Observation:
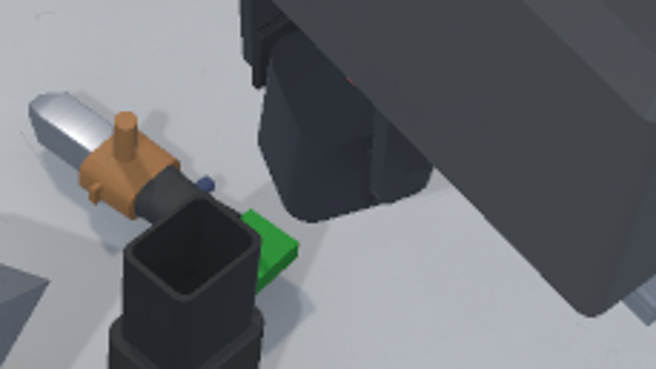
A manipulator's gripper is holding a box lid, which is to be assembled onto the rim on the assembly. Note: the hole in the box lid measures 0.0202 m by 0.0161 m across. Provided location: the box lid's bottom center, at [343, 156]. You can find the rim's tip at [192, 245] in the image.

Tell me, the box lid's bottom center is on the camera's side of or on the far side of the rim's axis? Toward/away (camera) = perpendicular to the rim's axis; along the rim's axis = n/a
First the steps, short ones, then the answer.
Bottom at [343, 156], rim at [192, 245]
Gap along the axis ≈ 17.7 mm
Pushed straight on, it lands at [332, 229]
Its miss has a component of 30.4 px away from the camera
Scale that way ≈ 4.97 px/mm
Offset = 30.4 / 4.97 = 6.1 mm
Answer: Far side

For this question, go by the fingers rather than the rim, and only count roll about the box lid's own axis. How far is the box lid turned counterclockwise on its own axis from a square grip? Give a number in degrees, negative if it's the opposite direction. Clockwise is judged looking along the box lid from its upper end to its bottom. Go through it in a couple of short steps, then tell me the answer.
Across its bottom, its midline runs from [270, 177] to [416, 135]
Square in the fingers, that would run from [283, 197] to [402, 115]
So it's rolled about 20° clockwise
Answer: -20

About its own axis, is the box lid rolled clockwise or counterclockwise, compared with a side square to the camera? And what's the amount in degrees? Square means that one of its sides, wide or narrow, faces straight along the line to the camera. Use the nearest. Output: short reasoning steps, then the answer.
Across its bottom, its midline runs from [270, 177] to [416, 135]
Square to the camera, that would run from [267, 140] to [420, 172]
So it's rolled about 31° counterclockwise
Answer: 31° counterclockwise

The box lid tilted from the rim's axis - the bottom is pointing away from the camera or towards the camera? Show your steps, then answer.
Bottom at [343, 156]
10 mm back along its center line: [351, 120]
If it were straight, that would be at [350, 112]
The difference has a component of 7.1 px towards the camera
At about 5.12 px/mm, that's 7.1 / 5.12 = 1.4 mm
Its upper end leans asin(1.4 / 10) = 8° that way, so its bottom points away from the camera
Answer: Away

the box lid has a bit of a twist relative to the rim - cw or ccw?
cw

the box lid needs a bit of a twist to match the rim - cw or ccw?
ccw
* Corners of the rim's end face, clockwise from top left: [117, 251], [201, 187], [267, 240], [183, 306]
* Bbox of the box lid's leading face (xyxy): [248, 83, 439, 231]
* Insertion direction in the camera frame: [0.00, 0.48, 0.88]
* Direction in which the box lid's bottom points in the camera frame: [-0.01, 0.35, 0.94]
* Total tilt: 8°
